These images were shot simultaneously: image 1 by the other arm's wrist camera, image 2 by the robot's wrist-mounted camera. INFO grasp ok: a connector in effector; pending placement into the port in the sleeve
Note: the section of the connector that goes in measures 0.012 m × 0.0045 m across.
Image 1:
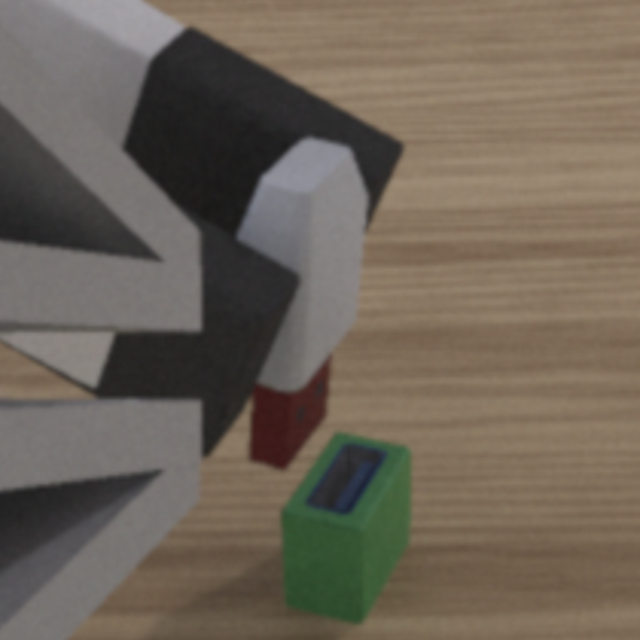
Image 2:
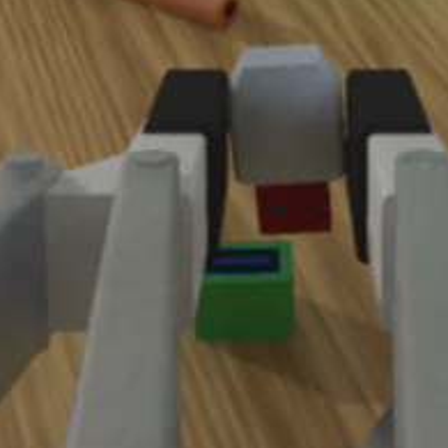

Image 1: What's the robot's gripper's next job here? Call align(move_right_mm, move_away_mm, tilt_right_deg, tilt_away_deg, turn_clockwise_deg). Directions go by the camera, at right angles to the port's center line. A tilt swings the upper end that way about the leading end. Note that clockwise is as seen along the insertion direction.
align(6.6, 7.6, -5, -1, 0)
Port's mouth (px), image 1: x=347, y=477
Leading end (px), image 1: x=288, y=438
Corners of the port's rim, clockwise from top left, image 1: x=347, y=444, x=385, y=452, x=347, y=513, x=307, y=504
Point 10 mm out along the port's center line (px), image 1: x=345, y=408
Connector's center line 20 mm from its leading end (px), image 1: x=299, y=281
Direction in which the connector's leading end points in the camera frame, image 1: [-0.06, 0.84, 0.54]
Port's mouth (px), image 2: x=241, y=261
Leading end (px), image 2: x=296, y=225
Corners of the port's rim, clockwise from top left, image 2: x=206, y=251, x=277, y=249, x=277, y=271, x=205, y=273
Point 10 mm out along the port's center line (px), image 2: x=239, y=219
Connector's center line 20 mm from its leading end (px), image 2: x=287, y=127
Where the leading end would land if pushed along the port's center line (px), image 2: x=297, y=273
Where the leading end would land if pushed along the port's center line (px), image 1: x=291, y=520
